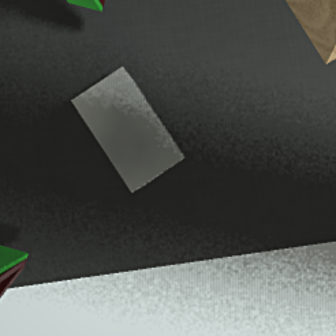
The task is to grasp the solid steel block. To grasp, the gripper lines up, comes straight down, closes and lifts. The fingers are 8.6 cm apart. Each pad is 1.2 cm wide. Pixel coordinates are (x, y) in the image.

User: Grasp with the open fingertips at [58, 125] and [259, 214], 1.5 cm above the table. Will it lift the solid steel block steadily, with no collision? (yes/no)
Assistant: no
